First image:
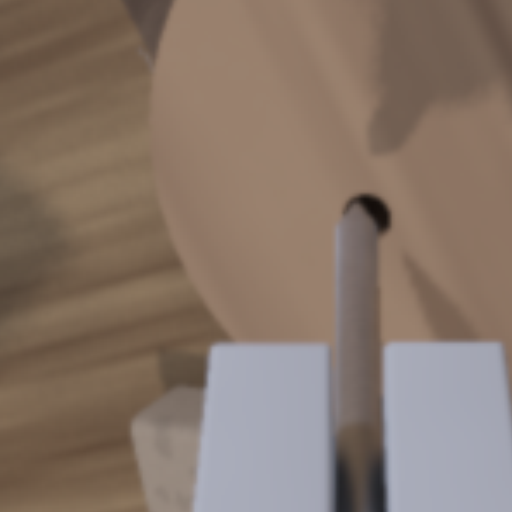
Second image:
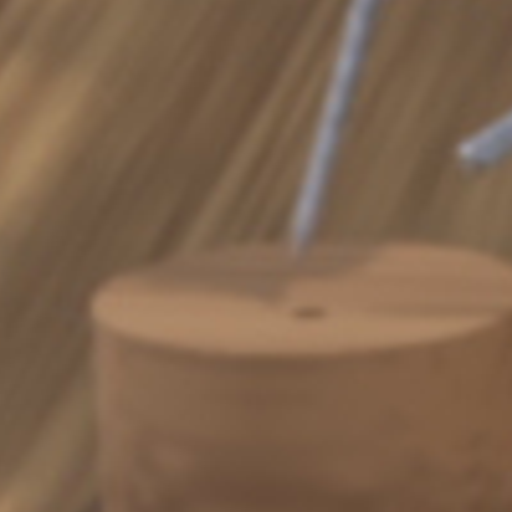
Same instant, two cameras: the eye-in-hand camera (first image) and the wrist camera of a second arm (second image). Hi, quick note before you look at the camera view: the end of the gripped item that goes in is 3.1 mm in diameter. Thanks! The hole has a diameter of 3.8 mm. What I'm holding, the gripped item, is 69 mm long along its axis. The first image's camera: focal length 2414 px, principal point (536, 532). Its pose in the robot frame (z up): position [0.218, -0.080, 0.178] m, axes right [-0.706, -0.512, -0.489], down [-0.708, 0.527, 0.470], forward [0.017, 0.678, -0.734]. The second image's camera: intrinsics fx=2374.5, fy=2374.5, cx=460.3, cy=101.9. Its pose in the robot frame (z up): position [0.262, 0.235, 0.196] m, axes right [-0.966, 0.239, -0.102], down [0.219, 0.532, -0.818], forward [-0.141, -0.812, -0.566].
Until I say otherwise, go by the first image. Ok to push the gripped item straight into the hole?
Not yet. Swing the gripped item's tail end 11.2° left and 12.7° up in the image, pivoting on its tip. Move the gripped item 2 mm down in the image. Then slide it straight in.
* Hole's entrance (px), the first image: (366, 218)
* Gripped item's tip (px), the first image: (356, 205)
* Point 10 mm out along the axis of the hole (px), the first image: (340, 249)
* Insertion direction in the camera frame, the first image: [0.13, -0.35, 0.93]
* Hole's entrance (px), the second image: (309, 313)
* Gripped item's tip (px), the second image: (294, 268)
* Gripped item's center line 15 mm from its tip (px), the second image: (331, 133)
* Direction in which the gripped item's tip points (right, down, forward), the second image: [-0.27, 0.95, 0.15]
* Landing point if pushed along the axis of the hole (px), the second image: (295, 310)
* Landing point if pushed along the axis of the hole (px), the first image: (368, 192)
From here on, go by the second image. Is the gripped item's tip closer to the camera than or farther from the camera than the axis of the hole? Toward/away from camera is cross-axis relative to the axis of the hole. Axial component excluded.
Farther
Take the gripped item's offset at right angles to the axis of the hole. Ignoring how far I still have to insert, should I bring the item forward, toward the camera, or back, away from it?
I should bring it forward.
